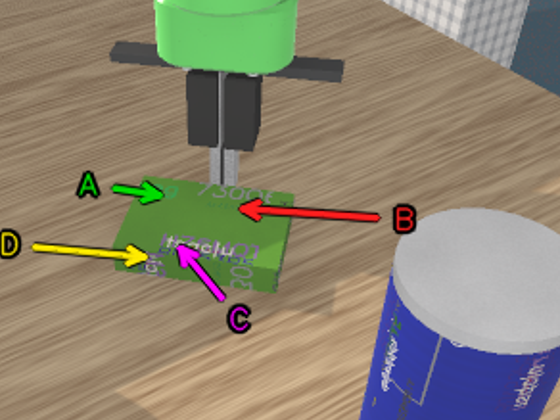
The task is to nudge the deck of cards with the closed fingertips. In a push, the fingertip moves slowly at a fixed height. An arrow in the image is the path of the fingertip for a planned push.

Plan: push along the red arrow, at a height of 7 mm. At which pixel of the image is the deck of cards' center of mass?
(206, 231)

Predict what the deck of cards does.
It slides, and turns counterclockwise by about 15° (seen from above).
